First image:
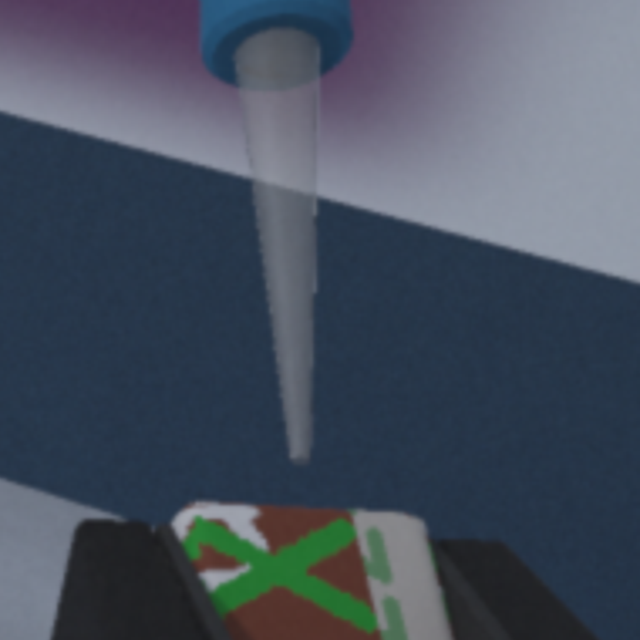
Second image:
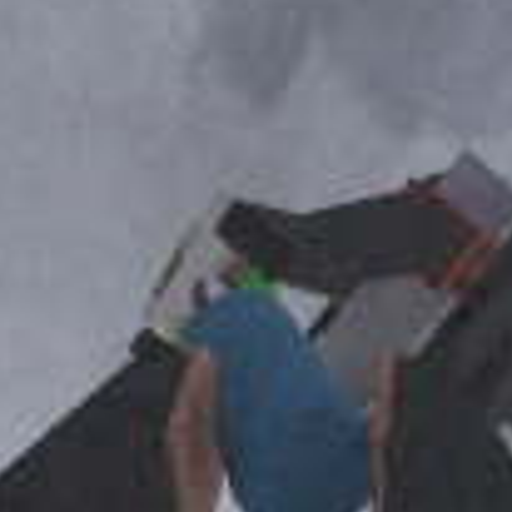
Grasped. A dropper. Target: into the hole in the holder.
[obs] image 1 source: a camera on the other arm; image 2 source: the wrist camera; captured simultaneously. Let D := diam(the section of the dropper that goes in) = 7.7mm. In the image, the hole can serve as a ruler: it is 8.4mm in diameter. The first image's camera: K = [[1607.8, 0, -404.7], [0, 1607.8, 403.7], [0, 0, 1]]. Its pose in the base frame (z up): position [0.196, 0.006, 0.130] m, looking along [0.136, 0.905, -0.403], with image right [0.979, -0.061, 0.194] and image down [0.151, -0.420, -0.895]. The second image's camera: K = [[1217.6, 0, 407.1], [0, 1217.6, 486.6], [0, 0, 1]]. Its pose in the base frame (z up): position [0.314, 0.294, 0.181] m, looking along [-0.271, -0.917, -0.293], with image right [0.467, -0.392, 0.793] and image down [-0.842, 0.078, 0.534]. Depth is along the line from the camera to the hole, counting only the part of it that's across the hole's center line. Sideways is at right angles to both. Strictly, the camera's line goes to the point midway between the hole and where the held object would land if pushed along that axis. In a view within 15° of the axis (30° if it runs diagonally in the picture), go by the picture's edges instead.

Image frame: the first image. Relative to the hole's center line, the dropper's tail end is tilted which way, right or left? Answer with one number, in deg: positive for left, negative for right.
-8
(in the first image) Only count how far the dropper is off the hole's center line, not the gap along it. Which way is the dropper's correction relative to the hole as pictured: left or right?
Left
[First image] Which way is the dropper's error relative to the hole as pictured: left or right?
Right
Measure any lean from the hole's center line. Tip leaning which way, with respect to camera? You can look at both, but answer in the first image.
Away from the camera.
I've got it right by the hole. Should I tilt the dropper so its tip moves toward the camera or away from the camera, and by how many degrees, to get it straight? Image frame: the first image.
Tip toward the camera, 4°
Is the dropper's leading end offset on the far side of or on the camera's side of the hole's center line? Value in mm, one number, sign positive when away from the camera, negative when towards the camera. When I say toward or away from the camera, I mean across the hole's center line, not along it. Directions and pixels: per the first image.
5.6
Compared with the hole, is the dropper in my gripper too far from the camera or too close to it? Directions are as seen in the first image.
It's too far from the camera.
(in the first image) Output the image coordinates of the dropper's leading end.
[300, 460]
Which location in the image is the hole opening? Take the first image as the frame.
[284, 558]
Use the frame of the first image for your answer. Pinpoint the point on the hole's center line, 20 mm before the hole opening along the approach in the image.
[242, 356]
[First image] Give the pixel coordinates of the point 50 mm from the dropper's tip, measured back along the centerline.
[274, 11]
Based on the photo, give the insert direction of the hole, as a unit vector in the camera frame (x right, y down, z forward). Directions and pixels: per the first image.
[-0.05, 0.83, -0.55]
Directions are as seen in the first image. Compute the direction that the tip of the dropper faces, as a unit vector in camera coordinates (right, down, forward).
[-0.14, 0.89, -0.44]
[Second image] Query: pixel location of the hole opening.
[215, 298]
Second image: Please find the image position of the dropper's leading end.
[210, 274]
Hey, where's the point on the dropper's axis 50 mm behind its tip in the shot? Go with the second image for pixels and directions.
[248, 353]
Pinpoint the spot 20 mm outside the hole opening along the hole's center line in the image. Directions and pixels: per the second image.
[208, 325]
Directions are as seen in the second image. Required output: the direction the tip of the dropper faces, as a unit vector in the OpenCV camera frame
[-0.24, -0.35, 0.91]
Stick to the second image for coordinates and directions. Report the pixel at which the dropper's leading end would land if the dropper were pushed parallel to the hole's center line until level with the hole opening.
[214, 261]
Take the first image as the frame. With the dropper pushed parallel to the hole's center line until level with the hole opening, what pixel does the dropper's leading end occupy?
[328, 583]
